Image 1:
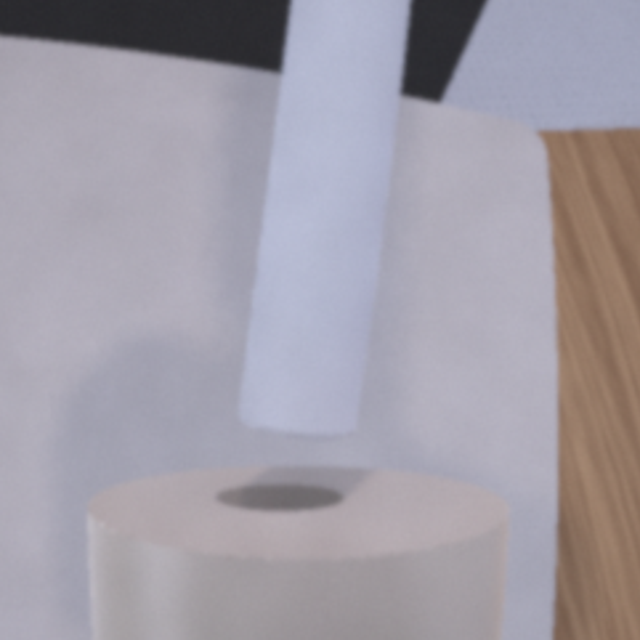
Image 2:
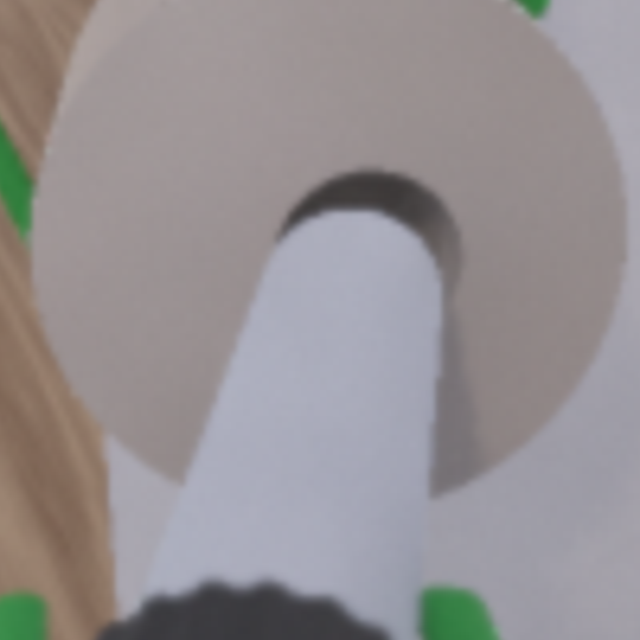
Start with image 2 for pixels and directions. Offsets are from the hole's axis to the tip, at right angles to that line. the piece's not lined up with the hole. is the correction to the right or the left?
to the right

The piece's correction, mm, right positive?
2.3 mm

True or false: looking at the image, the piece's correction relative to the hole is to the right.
True

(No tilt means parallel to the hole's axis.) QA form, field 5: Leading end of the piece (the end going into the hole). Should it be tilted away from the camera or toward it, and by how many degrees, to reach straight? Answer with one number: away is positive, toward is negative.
-3.0°

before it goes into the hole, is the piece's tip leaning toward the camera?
no

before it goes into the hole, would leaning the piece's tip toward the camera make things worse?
no

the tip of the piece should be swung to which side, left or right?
left

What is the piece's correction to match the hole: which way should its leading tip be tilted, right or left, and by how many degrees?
Left, 7.8 degrees

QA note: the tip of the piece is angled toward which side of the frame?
Right
